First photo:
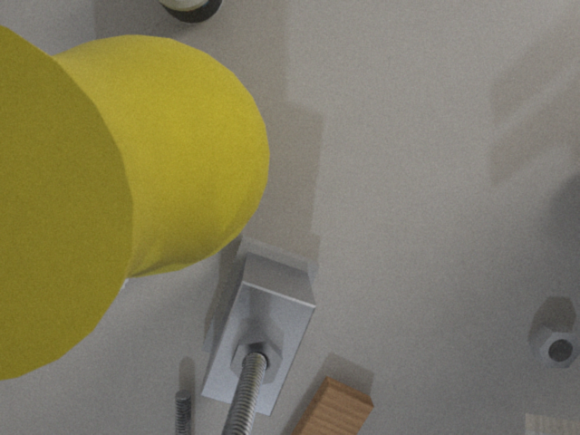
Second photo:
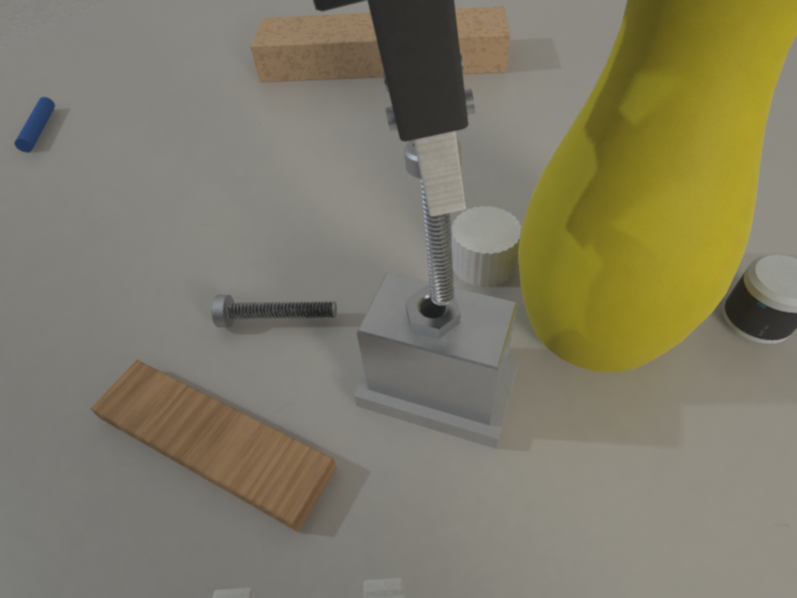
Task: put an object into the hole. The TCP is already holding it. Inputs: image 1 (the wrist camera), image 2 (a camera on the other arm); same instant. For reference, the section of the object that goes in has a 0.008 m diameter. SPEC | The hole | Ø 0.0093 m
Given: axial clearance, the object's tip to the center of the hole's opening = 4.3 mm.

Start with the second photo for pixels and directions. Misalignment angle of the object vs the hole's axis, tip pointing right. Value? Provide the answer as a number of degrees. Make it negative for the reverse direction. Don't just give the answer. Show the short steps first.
Tip at [442, 297]
30 mm back along its center line: [437, 224]
If it were straight, that would be at [443, 232]
The difference has a component of 5.8 px left
At about 3.41 px/mm, that's 5.8 / 3.41 = 1.7 mm
Its rear end leans asin(1.7 / 30) = 3° that way, so its tip points right
Answer: 3
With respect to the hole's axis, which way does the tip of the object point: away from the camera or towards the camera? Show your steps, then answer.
If it were straight, the object would be seen about 39° from end-on
It's seen about 47° from end-on
Its rear end leans 47 - 39 = 8° away from the camera, so its tip points towards the camera
Answer: towards
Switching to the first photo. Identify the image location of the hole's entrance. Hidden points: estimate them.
[256, 364]
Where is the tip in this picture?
[255, 362]
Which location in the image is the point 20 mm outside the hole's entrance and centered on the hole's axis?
[254, 397]
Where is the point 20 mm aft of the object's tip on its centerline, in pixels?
[245, 398]
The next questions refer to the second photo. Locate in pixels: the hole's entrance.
[432, 306]
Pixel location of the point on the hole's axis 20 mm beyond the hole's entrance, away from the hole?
[432, 266]
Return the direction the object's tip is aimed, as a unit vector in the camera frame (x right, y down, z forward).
[0.11, 0.72, 0.69]
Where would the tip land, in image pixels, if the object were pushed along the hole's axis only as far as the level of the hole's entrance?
[442, 305]
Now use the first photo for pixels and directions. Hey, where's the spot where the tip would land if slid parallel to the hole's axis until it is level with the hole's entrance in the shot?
[256, 355]
